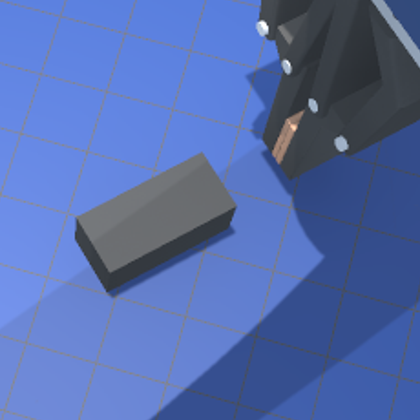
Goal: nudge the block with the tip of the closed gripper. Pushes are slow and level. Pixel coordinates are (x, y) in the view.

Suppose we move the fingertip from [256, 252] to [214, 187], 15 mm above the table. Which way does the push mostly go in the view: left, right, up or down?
up

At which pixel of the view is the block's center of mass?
[154, 223]

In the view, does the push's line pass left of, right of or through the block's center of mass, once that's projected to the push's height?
Right of it

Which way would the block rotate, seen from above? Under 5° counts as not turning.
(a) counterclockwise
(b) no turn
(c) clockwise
a
